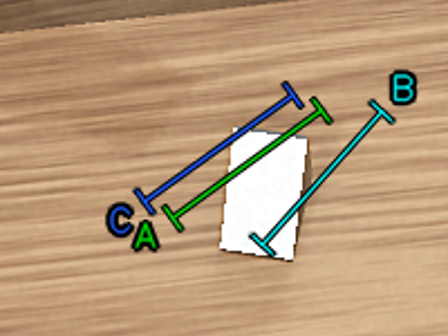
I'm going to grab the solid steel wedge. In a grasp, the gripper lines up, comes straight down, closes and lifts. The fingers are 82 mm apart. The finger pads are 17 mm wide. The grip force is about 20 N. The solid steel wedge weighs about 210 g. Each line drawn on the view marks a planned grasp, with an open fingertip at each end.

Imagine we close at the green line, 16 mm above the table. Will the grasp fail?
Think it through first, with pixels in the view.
Open fingertips: (172, 218) and (321, 110)
Way in: clear.
The fingers overlap it by 18 mm from their tips.
They meet a corner or a slope.
That's too steep for friction to hold.
Answer: Yes.
